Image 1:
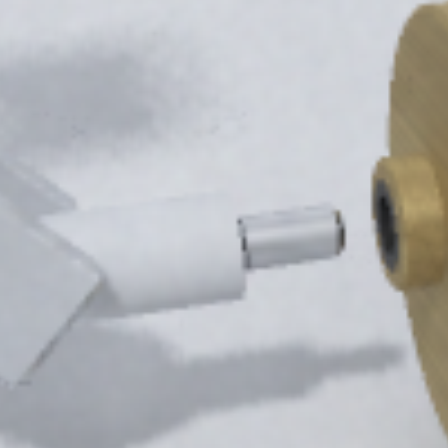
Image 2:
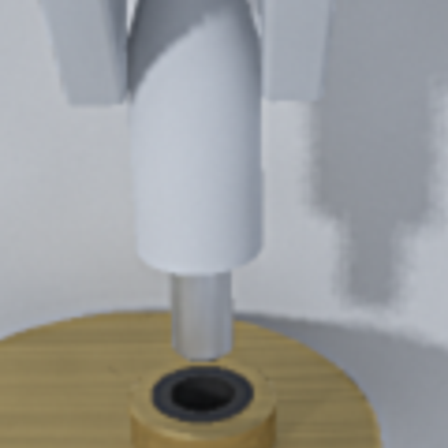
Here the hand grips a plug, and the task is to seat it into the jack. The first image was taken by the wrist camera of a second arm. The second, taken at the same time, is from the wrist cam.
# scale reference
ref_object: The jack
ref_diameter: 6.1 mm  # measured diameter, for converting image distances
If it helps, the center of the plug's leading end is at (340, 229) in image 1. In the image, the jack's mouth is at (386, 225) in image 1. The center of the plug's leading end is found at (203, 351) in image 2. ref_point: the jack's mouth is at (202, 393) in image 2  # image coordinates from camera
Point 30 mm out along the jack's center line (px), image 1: (93, 266)
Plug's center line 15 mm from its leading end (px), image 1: (195, 250)
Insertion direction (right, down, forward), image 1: [0.97, -0.16, 0.17]
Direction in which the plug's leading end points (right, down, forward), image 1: [0.97, -0.17, 0.17]
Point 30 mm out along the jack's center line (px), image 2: (191, 91)
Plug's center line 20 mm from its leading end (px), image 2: (196, 149)
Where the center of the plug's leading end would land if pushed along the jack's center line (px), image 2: (204, 394)
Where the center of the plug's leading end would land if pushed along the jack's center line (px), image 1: (386, 223)
